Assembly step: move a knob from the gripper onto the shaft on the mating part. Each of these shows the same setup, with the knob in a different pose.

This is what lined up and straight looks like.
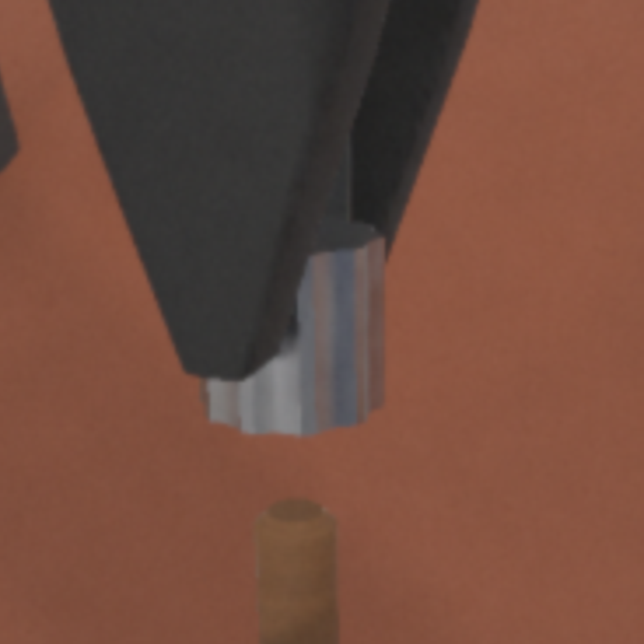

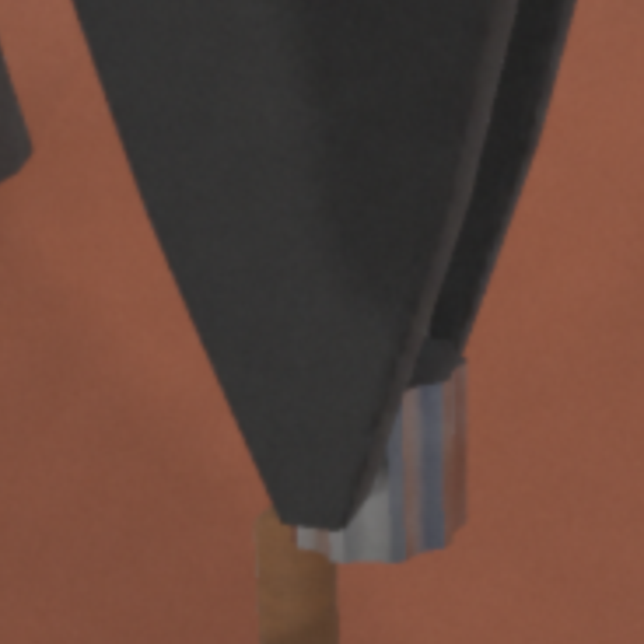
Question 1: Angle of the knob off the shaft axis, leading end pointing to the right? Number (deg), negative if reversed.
2

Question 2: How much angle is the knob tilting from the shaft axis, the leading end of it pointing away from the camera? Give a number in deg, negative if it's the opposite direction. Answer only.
1

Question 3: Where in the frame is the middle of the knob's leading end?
(375, 519)

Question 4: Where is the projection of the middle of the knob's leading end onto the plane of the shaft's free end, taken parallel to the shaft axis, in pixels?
(375, 524)

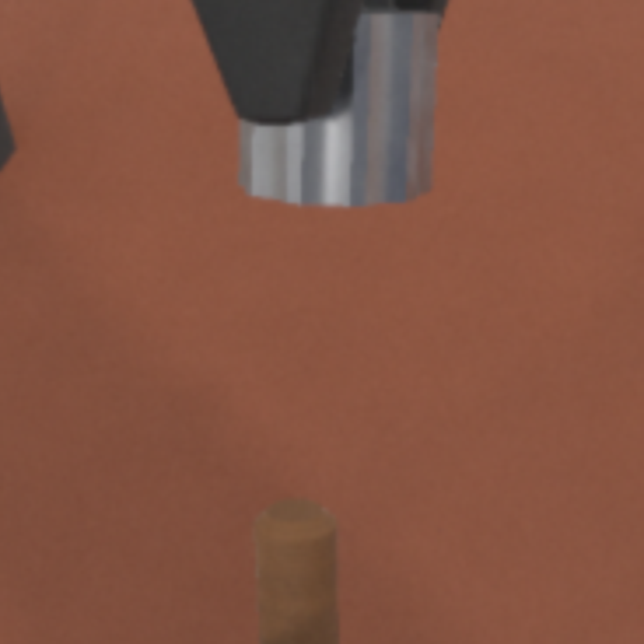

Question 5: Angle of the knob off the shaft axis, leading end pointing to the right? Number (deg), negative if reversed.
-2

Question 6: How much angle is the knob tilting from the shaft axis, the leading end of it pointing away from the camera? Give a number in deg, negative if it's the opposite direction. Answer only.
1

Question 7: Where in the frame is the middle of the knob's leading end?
(335, 187)

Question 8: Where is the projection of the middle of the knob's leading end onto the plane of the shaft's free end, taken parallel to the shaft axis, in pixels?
(338, 505)

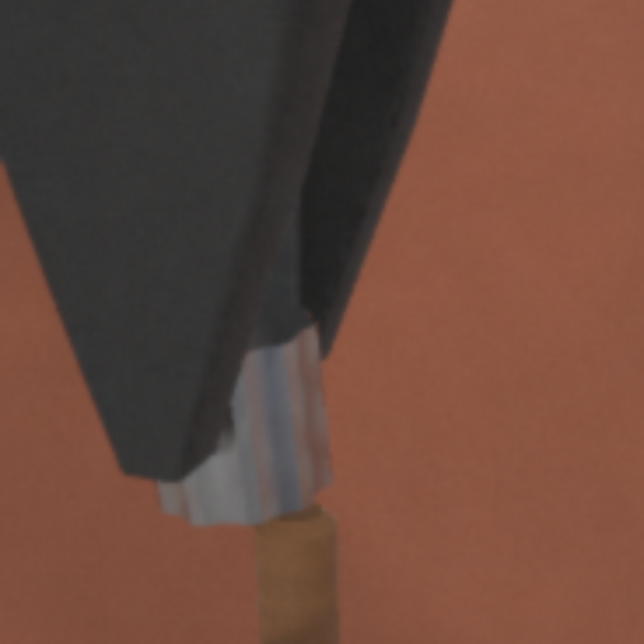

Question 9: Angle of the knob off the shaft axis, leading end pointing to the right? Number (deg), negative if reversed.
5

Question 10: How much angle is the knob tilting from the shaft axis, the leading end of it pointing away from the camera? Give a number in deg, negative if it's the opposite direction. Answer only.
1

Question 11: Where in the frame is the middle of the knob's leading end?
(243, 485)

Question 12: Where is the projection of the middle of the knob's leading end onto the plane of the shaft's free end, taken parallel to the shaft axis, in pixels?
(244, 510)

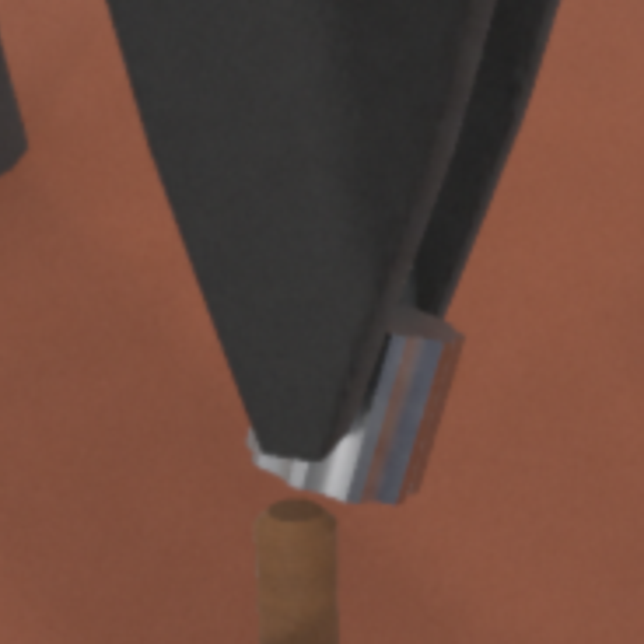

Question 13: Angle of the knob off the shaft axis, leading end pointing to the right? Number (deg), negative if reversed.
-16

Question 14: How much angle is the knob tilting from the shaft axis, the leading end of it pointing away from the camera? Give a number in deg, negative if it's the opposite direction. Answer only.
-4

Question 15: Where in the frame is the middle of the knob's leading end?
(332, 467)

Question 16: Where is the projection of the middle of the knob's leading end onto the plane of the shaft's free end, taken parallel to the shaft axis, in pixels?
(333, 504)

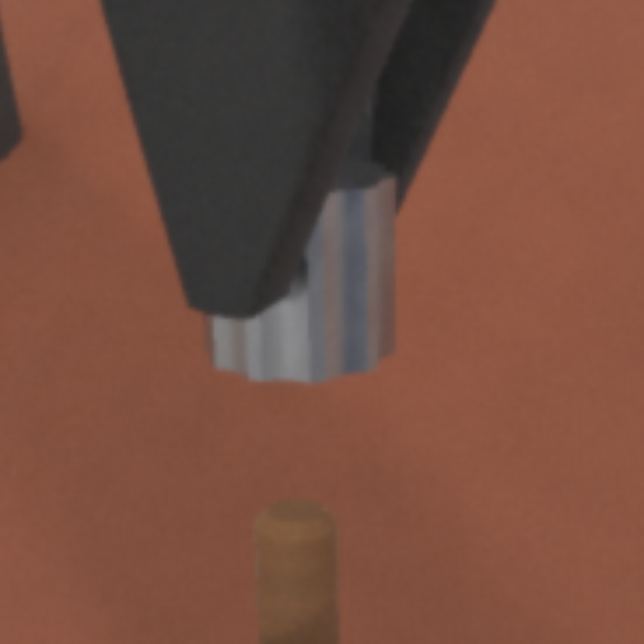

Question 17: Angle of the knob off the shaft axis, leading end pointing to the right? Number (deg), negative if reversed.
0

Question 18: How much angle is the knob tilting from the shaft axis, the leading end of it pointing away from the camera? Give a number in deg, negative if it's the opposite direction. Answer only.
2

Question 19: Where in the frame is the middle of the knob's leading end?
(300, 348)

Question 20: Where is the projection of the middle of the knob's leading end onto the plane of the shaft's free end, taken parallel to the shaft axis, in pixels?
(304, 519)

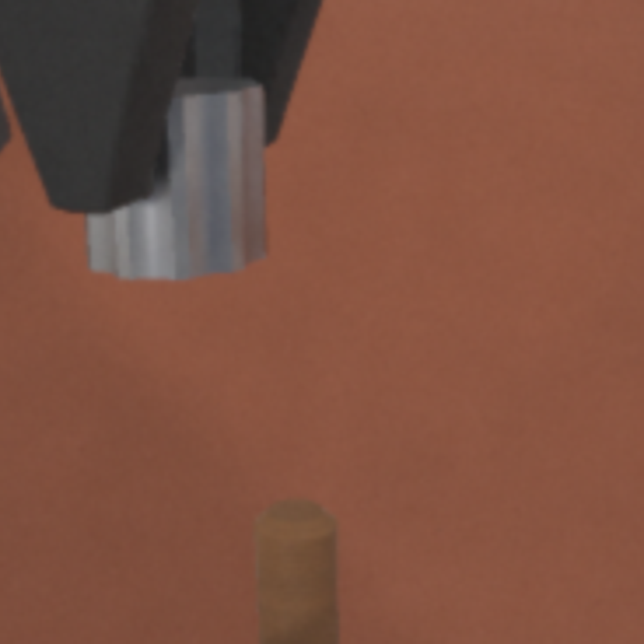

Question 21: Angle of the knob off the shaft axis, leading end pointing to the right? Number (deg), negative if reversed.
0

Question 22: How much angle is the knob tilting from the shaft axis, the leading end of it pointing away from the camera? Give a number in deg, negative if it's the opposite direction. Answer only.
1

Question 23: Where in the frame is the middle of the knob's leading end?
(176, 255)

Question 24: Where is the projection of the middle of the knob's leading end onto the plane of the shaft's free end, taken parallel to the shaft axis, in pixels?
(189, 492)

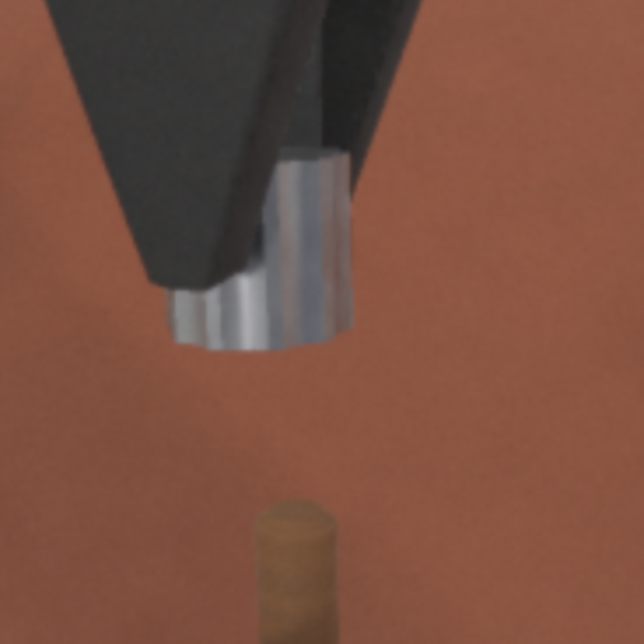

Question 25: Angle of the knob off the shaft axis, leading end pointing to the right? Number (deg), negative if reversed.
1

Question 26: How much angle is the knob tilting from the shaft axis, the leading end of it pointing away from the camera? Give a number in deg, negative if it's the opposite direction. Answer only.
-3

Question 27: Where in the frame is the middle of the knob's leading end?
(259, 327)

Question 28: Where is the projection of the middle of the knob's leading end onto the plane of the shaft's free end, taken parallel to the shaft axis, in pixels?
(266, 506)
